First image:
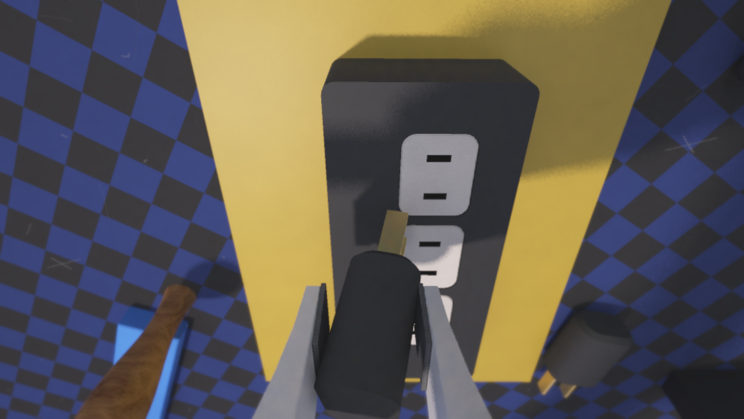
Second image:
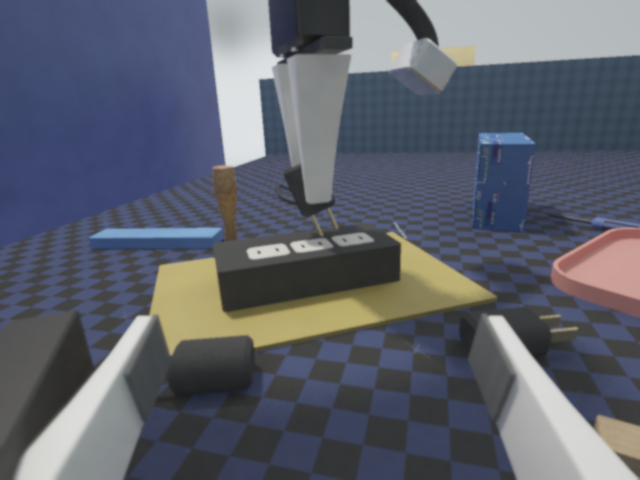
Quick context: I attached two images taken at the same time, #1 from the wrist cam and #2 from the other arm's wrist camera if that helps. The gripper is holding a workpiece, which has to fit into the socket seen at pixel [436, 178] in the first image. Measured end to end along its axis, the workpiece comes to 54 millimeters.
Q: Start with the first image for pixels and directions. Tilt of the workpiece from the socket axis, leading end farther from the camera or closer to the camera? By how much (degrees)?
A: 16 degrees closer

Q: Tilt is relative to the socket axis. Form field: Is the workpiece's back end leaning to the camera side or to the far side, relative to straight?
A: The back end leans 16° to the far side.

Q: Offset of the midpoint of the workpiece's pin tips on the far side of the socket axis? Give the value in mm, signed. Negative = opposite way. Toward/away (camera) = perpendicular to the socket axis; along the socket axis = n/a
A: 11.5

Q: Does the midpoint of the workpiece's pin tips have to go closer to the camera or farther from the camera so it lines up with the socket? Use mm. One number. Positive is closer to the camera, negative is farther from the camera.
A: 11.5

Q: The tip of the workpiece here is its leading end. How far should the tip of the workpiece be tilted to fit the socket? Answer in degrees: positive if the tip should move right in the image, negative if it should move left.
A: -16°
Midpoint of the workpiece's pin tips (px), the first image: [397, 224]
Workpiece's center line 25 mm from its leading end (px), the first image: [381, 297]
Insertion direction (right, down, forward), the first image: [0.00, -0.54, 0.84]
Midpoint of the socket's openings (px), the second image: [352, 238]
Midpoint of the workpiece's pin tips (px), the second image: [328, 232]
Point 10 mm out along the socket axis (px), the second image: [352, 225]
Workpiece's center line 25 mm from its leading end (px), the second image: [315, 201]
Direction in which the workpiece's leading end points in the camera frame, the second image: [0.40, 0.90, 0.19]
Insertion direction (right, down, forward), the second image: [0.04, 0.94, 0.33]
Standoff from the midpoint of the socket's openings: 3.8 mm
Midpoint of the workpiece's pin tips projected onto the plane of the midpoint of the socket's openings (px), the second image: [329, 236]
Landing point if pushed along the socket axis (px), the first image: [397, 217]
